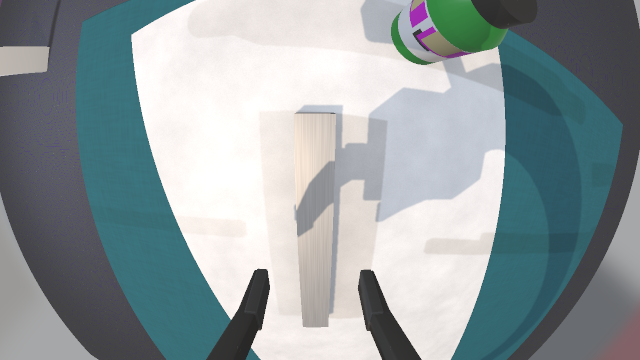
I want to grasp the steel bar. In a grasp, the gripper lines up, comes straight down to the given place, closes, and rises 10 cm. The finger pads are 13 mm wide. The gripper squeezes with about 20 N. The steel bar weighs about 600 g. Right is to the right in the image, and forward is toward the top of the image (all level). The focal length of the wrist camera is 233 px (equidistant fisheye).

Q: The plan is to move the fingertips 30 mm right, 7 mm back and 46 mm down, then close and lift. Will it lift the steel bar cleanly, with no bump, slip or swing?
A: No.

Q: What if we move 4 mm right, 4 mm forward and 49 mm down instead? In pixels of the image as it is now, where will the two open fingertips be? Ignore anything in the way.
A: (284, 229) and (354, 230)

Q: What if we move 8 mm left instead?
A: (255, 278) and (344, 280)

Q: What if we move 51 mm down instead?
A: (280, 233) and (348, 233)
